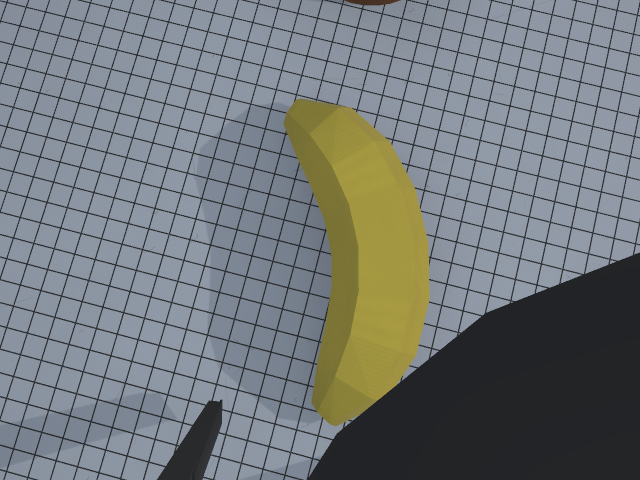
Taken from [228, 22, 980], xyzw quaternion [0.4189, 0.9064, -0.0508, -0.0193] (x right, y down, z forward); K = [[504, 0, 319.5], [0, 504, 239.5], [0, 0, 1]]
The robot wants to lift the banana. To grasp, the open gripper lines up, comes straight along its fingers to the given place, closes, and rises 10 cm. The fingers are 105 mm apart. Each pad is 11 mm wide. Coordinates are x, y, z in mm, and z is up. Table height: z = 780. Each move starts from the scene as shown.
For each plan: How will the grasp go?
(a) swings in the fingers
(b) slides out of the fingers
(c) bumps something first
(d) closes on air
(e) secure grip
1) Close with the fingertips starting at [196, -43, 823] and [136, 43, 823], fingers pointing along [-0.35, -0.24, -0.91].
d
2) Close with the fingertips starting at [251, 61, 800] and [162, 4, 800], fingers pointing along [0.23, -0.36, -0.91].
b
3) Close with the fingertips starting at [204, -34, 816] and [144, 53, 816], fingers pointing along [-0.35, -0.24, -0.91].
d
